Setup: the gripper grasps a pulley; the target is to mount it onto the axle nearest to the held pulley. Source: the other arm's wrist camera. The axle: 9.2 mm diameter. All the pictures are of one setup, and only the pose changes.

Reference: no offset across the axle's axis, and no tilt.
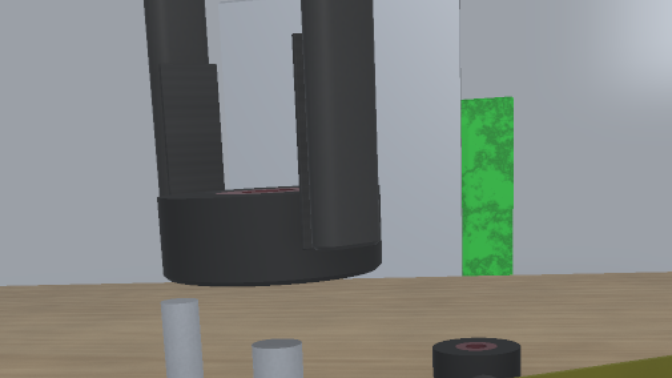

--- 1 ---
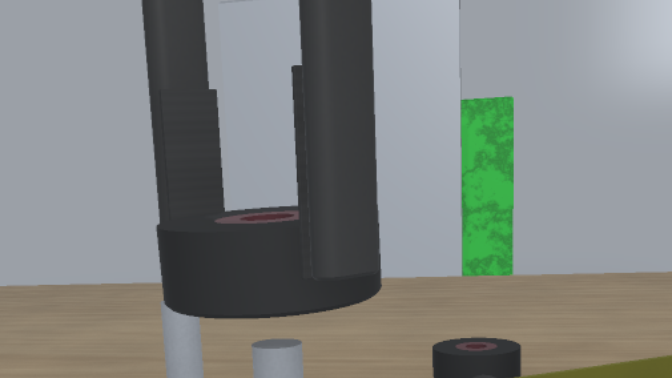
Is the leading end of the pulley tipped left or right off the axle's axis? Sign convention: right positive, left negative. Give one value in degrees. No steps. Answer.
1
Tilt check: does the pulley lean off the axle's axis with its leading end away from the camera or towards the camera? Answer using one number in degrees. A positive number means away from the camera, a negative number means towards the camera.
2
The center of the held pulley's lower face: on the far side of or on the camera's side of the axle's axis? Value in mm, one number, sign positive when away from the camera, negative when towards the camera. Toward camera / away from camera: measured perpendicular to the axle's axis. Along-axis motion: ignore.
0
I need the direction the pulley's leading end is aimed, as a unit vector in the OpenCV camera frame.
[0.07, 0.96, 0.25]

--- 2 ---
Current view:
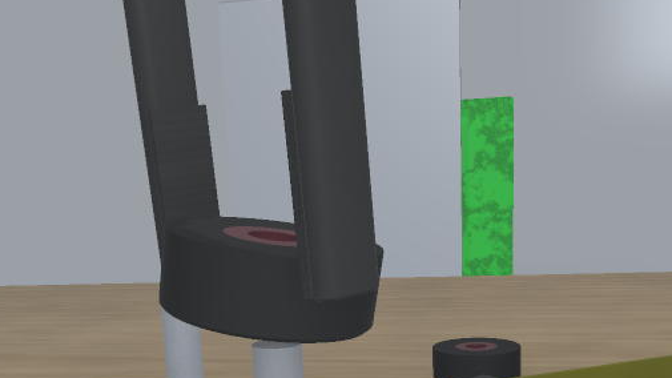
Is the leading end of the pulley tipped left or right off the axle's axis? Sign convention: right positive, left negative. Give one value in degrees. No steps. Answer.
-10
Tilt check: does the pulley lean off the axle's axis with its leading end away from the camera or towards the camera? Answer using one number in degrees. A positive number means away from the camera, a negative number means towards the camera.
4
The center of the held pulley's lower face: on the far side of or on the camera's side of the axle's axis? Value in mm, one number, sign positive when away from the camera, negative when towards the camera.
1
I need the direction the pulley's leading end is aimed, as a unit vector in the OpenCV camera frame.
[-0.12, 0.95, 0.29]

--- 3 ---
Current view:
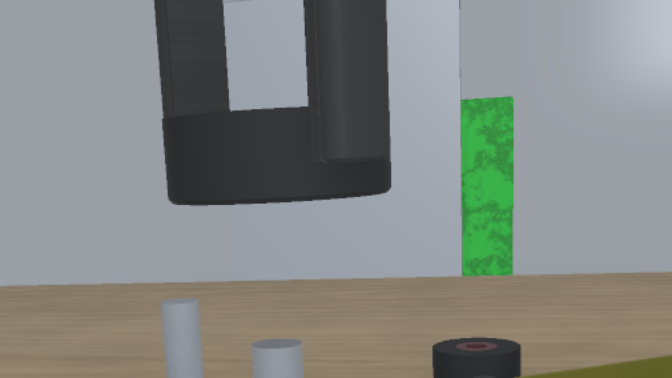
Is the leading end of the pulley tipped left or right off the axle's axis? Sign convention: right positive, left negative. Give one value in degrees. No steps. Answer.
0
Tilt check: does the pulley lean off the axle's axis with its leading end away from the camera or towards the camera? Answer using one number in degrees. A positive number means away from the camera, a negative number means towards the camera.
0
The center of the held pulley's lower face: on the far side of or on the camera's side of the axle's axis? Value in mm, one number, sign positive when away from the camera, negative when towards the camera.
0
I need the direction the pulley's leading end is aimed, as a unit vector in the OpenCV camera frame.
[0.05, 0.97, 0.22]

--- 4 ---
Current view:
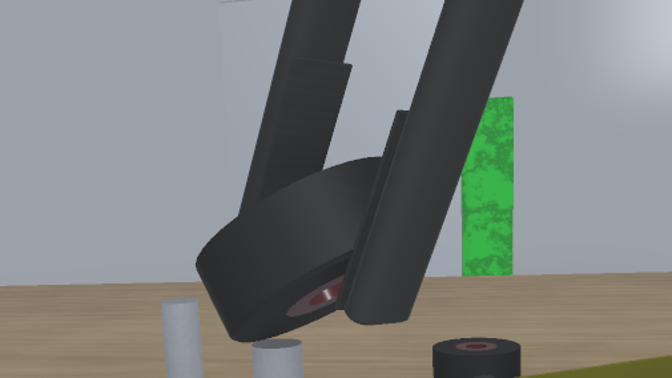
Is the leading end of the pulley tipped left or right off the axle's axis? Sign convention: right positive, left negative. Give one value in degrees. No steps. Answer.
24
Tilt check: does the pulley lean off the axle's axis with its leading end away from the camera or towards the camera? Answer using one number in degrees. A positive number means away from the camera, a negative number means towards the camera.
-21
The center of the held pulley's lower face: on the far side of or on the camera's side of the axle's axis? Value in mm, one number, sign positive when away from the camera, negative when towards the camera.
-7
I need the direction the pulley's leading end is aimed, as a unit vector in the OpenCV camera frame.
[0.44, 0.89, -0.14]

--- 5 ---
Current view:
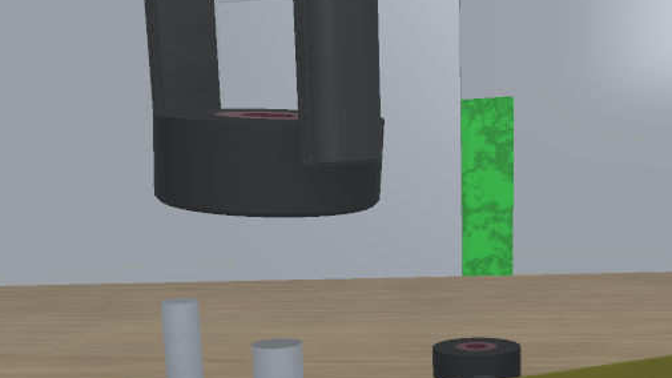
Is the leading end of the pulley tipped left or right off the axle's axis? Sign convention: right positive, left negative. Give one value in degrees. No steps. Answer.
-4
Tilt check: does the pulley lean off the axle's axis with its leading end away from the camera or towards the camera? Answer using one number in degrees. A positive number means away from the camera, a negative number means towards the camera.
6
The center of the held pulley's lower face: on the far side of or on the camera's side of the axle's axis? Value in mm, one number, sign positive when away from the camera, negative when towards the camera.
-2
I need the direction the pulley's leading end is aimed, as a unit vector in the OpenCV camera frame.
[-0.03, 0.95, 0.32]

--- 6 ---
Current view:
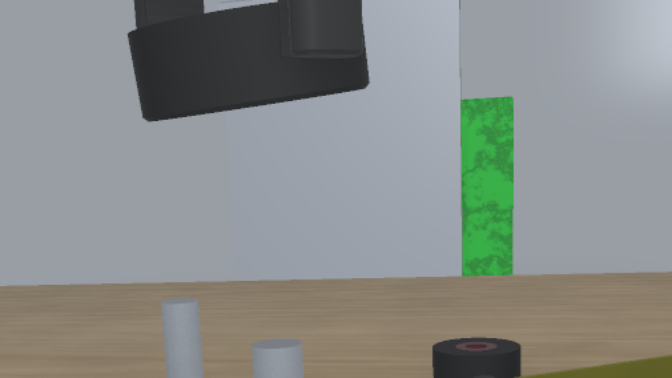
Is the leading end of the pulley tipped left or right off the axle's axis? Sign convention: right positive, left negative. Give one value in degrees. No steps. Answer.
5
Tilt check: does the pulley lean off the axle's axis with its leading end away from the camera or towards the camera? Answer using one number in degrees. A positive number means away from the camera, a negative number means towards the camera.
4
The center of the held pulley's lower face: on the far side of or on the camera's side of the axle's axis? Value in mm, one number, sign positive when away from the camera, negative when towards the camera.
-1
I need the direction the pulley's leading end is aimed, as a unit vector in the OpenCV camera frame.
[0.15, 0.95, 0.28]

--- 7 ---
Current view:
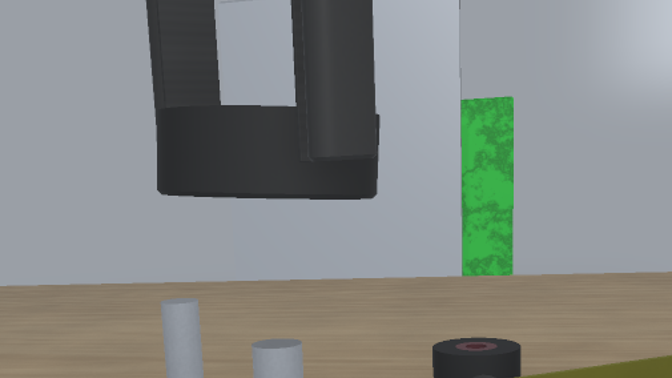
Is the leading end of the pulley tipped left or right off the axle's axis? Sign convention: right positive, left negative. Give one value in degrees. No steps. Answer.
-4
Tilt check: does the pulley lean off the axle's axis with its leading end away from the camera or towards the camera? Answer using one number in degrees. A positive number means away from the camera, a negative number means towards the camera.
-1
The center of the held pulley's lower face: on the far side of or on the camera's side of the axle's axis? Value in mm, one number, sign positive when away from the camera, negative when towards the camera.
2
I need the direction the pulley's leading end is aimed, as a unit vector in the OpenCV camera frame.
[-0.02, 0.98, 0.20]
